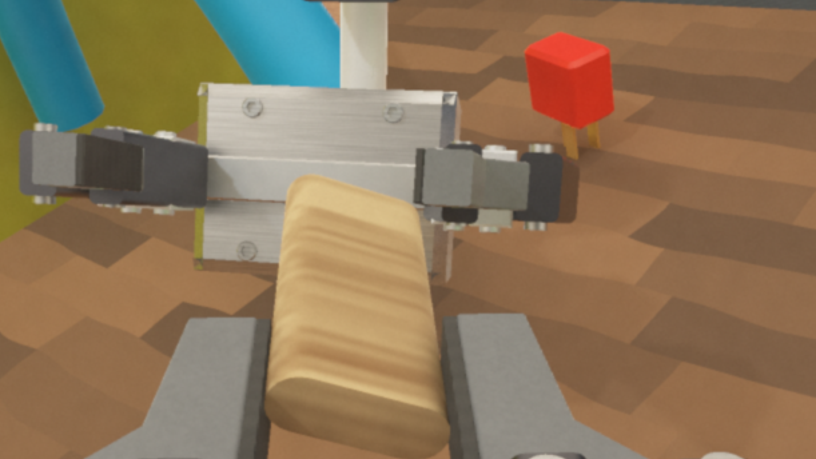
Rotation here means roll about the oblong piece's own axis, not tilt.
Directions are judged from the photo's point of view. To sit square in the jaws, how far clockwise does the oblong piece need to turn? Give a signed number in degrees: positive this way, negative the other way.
-19.5
